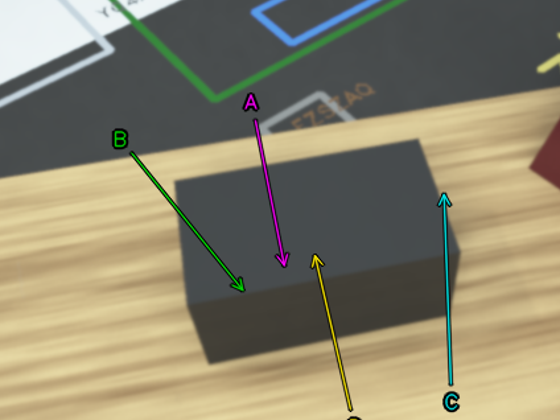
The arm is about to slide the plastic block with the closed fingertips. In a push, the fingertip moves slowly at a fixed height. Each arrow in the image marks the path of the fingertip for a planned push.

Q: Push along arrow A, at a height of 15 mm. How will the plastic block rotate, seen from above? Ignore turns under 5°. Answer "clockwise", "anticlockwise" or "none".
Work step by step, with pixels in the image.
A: The push goes from (255, 120) to (284, 265).
In the image, it goes mostly down.
The center of mass is at (315, 249).
The push's line passes left of the center of mass.
Pushing down, left of the center of mass, turns it counterclockwise.
Answer: anticlockwise
